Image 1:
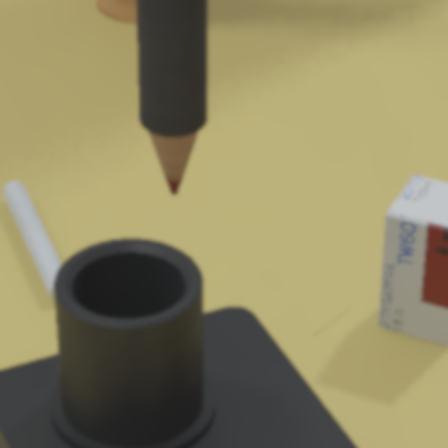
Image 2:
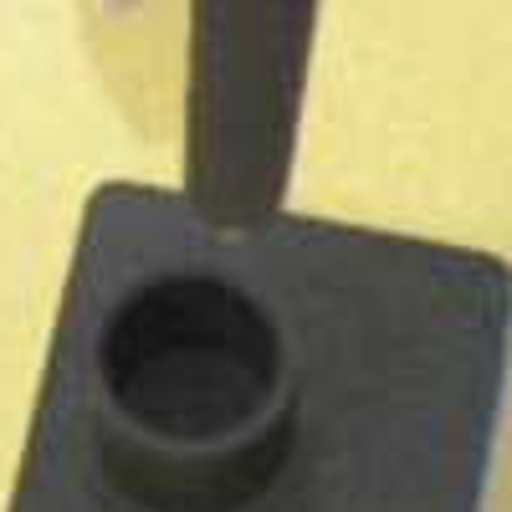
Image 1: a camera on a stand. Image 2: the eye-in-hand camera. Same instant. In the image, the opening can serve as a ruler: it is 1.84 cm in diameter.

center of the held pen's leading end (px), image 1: (174, 193)
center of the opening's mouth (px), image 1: (128, 279)
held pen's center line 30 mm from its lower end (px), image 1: (172, 28)
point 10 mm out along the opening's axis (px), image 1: (126, 229)
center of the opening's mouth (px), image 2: (191, 350)
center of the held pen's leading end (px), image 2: (229, 236)
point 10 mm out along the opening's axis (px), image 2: (190, 318)
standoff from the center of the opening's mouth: 16.5 mm
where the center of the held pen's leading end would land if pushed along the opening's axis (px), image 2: (228, 295)
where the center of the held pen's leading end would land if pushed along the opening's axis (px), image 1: (175, 277)

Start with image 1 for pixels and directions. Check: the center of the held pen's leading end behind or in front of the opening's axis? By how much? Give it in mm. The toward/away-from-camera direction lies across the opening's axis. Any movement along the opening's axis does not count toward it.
behind, 0.3 mm

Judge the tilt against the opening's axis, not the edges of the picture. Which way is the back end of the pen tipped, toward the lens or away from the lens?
Toward the lens

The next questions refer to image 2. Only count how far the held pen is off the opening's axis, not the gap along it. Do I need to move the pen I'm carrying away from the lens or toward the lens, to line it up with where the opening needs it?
I need to move it toward the lens.

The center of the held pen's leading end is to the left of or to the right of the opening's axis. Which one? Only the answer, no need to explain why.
right

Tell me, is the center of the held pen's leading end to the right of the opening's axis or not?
yes
